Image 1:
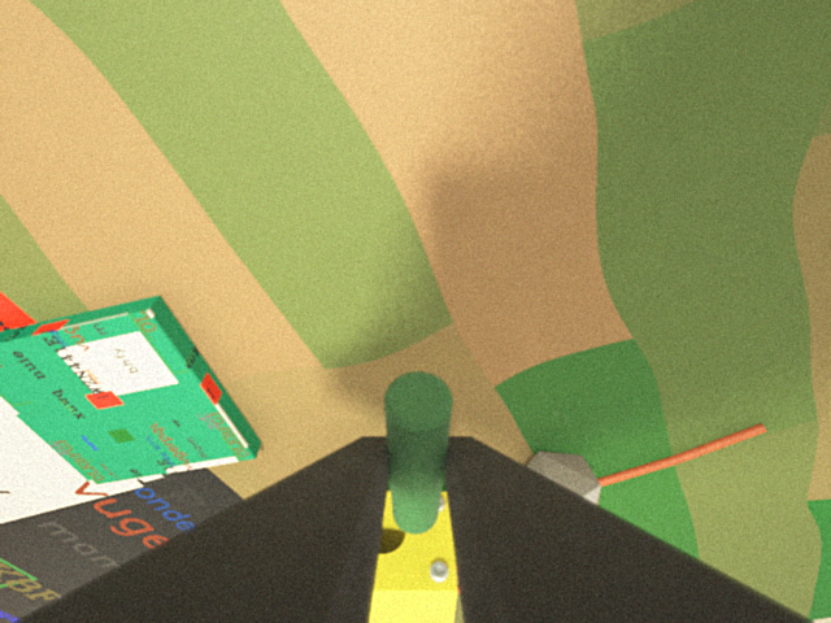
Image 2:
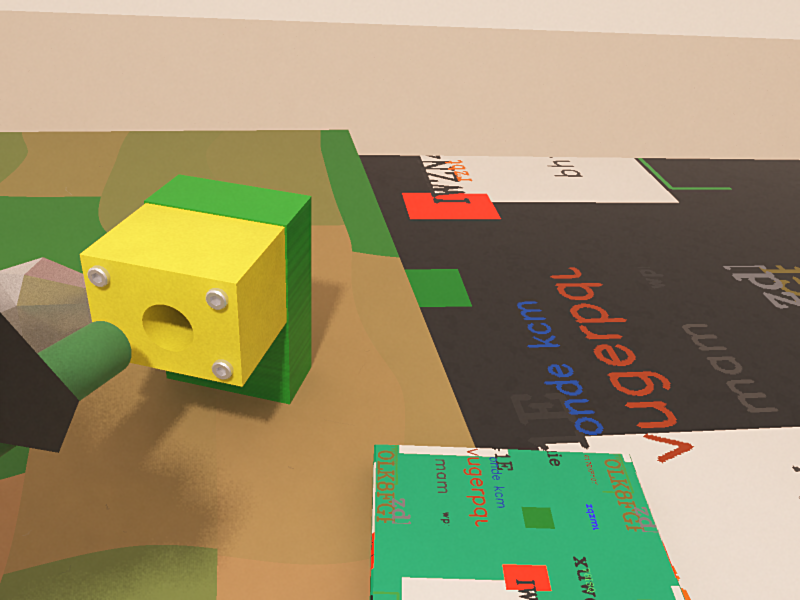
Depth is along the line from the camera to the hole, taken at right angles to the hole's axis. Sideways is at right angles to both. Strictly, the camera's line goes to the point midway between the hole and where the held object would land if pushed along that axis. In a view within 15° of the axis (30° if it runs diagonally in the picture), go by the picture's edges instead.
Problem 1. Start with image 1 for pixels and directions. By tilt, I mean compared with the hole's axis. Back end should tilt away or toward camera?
away
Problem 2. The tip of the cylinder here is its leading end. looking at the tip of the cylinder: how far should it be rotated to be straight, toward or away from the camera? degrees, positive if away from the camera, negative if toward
-12°
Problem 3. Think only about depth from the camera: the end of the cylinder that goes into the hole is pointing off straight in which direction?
Away from the camera
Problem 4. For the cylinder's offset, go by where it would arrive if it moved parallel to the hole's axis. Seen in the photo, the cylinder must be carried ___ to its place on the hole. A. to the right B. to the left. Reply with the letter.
B
